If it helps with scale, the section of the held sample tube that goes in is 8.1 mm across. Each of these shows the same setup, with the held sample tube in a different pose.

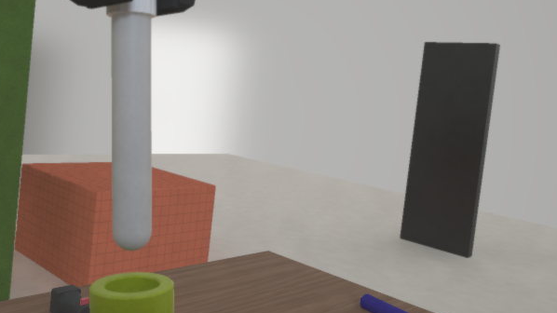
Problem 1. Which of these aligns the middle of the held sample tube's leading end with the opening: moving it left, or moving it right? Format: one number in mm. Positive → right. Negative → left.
0.0
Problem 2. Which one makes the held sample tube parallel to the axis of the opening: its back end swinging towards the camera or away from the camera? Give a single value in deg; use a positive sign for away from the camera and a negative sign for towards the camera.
0
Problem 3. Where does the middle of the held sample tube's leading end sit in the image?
[132, 250]

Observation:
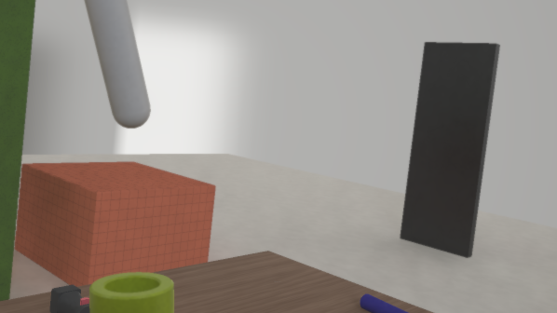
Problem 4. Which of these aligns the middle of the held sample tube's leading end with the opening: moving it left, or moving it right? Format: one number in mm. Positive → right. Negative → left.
-0.8
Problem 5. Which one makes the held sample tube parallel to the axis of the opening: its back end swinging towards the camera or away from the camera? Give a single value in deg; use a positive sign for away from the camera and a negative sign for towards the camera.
15
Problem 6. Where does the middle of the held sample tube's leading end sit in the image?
[135, 127]

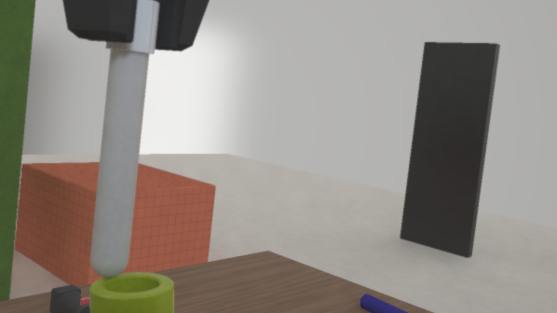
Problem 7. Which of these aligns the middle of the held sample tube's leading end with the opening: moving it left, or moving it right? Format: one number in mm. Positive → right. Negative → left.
5.1
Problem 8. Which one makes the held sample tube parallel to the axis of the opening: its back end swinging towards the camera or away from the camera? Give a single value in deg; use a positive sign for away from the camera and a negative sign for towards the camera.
4
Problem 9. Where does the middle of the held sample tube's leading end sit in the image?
[107, 275]

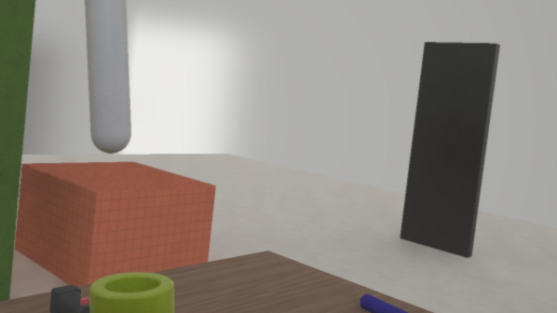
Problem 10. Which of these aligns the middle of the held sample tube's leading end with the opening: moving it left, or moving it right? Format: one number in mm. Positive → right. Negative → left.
4.0
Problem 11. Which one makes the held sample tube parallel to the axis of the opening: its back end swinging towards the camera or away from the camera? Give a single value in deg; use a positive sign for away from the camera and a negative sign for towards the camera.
1
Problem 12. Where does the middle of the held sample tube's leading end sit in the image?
[112, 153]
